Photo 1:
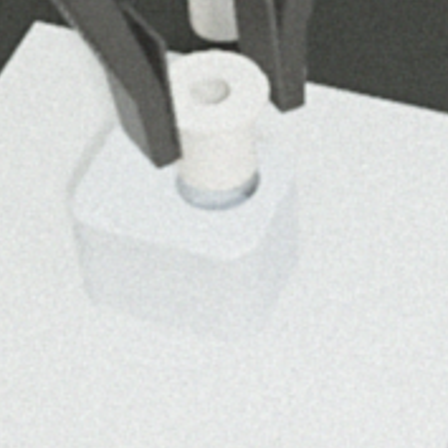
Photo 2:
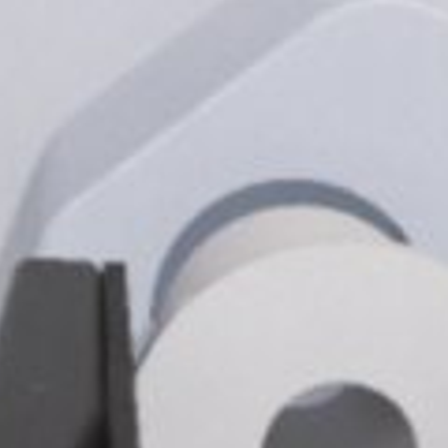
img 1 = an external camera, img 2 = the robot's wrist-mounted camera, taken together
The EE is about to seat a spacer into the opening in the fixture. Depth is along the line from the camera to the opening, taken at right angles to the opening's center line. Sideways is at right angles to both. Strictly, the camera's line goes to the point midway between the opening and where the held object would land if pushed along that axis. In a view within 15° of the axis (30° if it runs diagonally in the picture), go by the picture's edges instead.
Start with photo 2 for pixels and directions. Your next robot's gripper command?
It's lined up and straight, so guide it straight in.
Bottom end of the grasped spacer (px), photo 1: [217, 160]
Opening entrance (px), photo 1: [217, 180]
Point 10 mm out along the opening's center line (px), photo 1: [214, 151]
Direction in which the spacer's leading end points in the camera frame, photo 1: [0.03, 0.67, 0.74]
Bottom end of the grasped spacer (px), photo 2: [296, 342]
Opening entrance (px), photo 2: [290, 315]
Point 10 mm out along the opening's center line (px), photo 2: [305, 357]
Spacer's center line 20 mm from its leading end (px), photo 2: [332, 439]
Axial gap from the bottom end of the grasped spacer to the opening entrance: 6.8 mm
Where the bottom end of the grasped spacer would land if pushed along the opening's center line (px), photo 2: [286, 314]
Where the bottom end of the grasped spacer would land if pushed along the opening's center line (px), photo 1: [218, 180]
